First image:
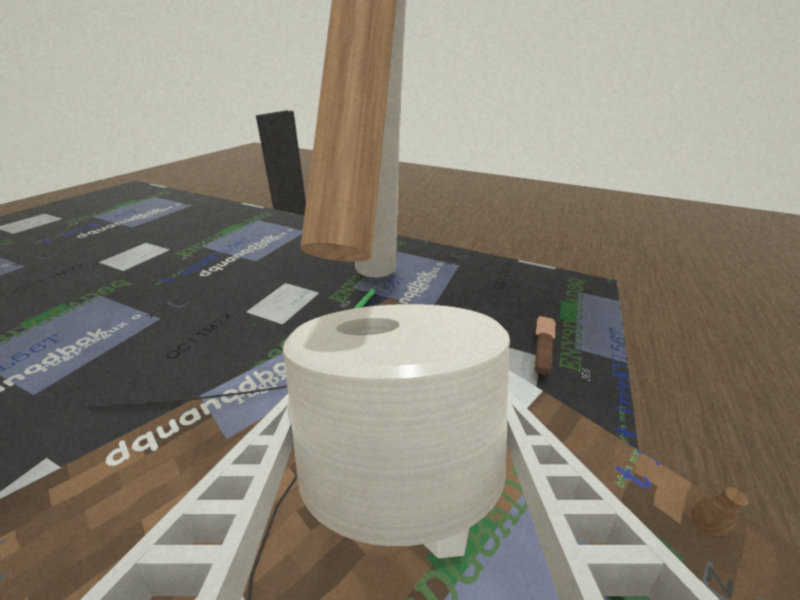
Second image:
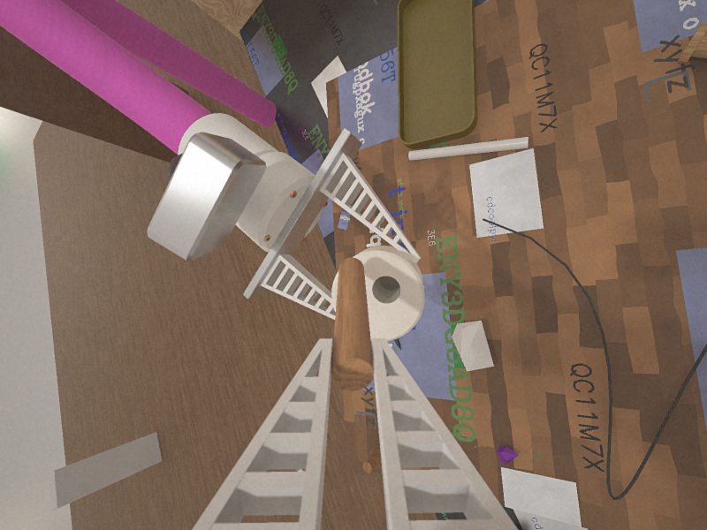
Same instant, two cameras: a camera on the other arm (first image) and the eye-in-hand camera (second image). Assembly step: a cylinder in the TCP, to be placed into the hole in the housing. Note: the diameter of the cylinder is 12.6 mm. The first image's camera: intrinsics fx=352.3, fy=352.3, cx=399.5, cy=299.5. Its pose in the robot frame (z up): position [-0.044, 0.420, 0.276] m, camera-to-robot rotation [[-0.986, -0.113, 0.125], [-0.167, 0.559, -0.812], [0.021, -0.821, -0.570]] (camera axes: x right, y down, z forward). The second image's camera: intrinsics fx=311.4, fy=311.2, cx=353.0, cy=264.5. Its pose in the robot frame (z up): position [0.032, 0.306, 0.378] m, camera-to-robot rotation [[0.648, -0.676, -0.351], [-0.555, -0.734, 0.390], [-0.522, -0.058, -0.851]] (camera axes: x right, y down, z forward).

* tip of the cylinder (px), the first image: [336, 253]
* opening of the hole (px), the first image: [368, 325]
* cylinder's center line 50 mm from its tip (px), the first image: [364, 6]
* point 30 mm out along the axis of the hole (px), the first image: [361, 201]
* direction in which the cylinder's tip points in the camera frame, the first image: [-0.09, 0.99, -0.12]
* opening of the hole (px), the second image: [386, 289]
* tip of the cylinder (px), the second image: [351, 268]
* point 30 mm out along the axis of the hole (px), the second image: [380, 303]
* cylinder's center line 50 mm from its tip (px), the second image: [352, 329]
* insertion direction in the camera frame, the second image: [0.19, -0.14, 0.97]
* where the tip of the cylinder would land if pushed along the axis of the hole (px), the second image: [358, 263]
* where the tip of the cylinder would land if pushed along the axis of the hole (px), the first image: [344, 356]
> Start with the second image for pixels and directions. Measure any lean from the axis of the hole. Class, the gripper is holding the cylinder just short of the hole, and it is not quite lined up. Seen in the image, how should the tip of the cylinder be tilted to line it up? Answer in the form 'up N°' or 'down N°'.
down 17°
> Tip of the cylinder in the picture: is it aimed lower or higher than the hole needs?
higher
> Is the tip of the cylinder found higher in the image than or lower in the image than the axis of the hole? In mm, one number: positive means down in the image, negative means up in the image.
-14.4
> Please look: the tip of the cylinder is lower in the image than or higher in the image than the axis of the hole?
higher
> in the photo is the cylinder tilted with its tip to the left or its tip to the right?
left
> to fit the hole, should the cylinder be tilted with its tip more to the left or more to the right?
right
